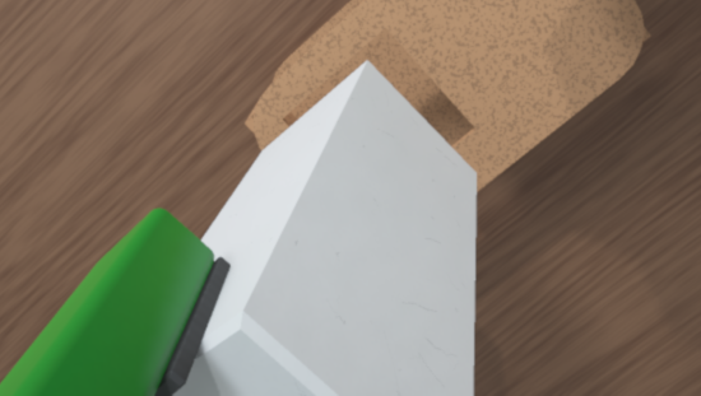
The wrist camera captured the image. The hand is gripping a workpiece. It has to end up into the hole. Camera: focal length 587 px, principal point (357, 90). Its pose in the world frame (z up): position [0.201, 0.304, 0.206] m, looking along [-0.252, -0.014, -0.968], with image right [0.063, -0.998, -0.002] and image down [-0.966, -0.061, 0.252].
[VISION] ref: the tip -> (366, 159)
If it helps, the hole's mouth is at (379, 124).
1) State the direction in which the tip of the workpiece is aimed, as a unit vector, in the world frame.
[0.17, -0.18, -0.97]

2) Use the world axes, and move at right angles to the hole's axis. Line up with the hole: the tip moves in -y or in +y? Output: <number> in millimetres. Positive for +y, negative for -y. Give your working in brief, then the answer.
Move right ≈ 4.2 mm, along [0.14, -0.99, 0.00]
Move away from the camera ≈ -3.1 mm, along [-0.99, -0.14, 0.00]
y: 4.2 × -0.99 + -3.1 × -0.14 = -3.7 mm
Answer: -3.7

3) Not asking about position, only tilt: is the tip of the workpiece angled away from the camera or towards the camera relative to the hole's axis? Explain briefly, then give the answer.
Tip at (366, 159)
50 mm back along its center line: (321, 290)
If it were straight, that would be at (370, 257)
The difference has a component of 33.7 px away from the camera
At about 4.7 px/mm, that's 33.7 / 4.7 = 7.2 mm
Its rear end leans asin(7.2 / 50) = 8° that way, so its tip points towards the camera
Answer: towards

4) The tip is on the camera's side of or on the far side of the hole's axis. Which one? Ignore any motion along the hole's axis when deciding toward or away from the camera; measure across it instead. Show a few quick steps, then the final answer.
Tip at (366, 159), hole at (379, 124)
Gap along the axis ≈ 20.1 mm
Pushed straight in, it lands at (366, 134)
Its miss has a component of 9.7 px away from the camera
Scale that way ≈ 3.15 px/mm
Offset = 9.7 / 3.15 = 3.1 mm
Answer: far side

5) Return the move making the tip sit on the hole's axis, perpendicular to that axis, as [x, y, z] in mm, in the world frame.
[3.6, -3.7, 0.0]

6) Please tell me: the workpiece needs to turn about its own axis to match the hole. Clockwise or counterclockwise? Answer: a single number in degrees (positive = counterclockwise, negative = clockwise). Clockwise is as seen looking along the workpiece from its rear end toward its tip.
-2

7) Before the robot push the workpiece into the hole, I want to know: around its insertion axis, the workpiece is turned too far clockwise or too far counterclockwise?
Too far counterclockwise
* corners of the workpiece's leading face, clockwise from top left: (269, 149), (368, 64), (470, 169), (365, 241)
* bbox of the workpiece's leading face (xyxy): [269, 64, 470, 241]
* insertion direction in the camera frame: [0.00, -0.25, 0.97]
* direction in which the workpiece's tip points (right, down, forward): [0.19, -0.40, 0.90]
